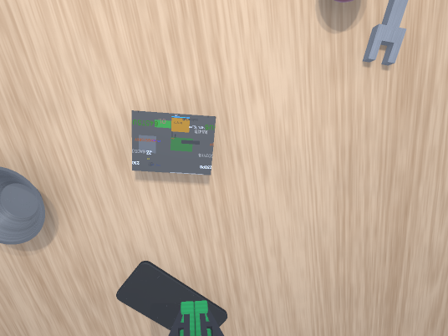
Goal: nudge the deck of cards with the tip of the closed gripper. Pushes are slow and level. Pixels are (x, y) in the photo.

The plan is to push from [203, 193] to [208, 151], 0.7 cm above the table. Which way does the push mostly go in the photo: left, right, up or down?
up

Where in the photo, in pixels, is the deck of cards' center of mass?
[173, 144]

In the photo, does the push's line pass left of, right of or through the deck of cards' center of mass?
Right of it

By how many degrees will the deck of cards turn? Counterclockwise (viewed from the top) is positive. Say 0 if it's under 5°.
27
